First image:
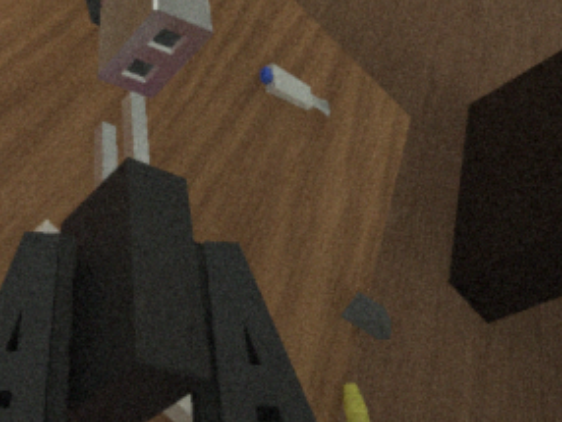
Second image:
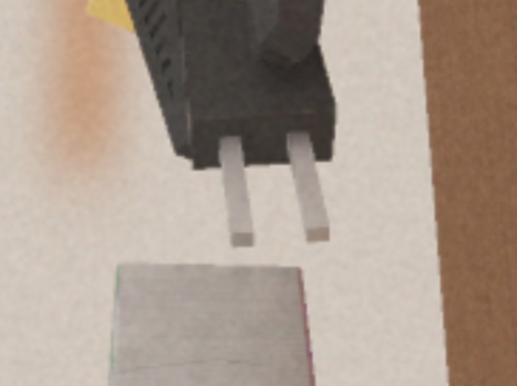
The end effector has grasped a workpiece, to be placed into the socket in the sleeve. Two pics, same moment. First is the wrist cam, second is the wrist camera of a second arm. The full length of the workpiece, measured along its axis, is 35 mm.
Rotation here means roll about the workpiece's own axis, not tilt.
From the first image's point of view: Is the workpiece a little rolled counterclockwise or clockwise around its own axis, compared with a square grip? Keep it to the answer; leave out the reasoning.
Clockwise
